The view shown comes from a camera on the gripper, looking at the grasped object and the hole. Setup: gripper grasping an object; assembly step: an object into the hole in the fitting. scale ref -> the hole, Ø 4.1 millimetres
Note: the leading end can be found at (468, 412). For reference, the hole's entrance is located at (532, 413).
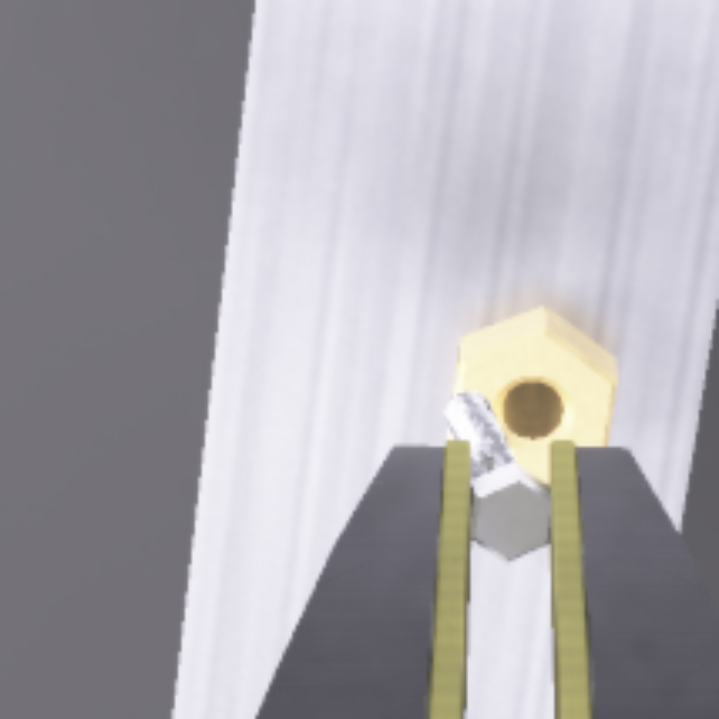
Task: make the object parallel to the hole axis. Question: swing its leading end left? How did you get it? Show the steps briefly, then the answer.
Leading end at (468, 412)
10 mm back along its center line: (492, 470)
If it were straight, that would be at (465, 477)
The difference has a component of 27.2 px right
At about 17.01 px/mm, that's 27.2 / 17.01 = 1.6 mm
Its back end leans asin(1.6 / 10) = 9° that way, so its leading end points left
Answer: no

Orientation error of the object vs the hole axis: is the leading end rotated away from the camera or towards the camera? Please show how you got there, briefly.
Leading end at (468, 412)
10 mm back along its center line: (492, 470)
If it were straight, that would be at (465, 477)
The difference has a component of 6.0 px towards the camera
At about 15.82 px/mm, that's 6.0 / 15.82 = 0.4 mm
Its back end leans asin(0.4 / 10) = 2° that way, so its leading end points away from the camera
Answer: away

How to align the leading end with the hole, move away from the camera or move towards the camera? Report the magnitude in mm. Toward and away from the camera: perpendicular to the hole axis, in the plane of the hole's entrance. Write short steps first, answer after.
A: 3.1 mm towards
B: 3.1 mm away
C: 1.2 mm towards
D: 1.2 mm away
Leading end at (468, 412), hole at (532, 413)
Gap along the axis ≈ 7.5 mm
Pushed straight in, it lands at (469, 368)
Its miss has a component of 44.2 px towards the camera
Scale that way ≈ 14.31 px/mm
Offset = 44.2 / 14.31 = 3.1 mm
Answer: B
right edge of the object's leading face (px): (491, 411)
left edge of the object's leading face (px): (444, 413)
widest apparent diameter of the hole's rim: 63 px
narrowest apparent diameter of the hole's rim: 58 px
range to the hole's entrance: 16.9 cm
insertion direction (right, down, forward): [0.05, -0.23, 0.97]
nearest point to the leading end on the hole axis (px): (534, 459)
